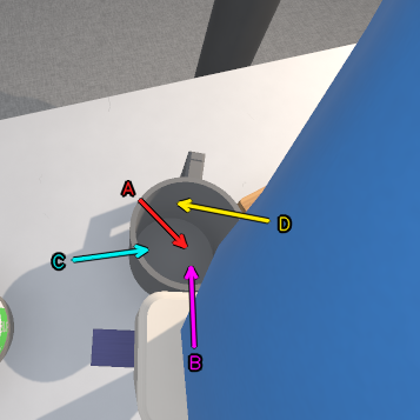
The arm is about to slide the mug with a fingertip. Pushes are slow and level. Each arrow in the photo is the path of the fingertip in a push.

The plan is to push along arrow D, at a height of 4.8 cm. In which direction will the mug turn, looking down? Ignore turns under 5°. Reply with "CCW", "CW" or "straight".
CCW

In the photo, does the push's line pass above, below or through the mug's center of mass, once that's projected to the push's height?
Above it

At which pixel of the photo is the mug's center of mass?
[179, 239]

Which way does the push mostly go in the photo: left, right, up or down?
left

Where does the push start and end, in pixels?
From [267, 220] to [179, 203]
